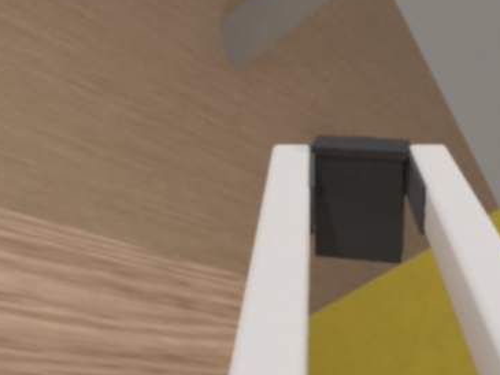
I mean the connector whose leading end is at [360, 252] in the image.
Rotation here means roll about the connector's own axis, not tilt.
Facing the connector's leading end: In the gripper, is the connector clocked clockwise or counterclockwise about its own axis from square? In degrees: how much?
Counterclockwise, 12°
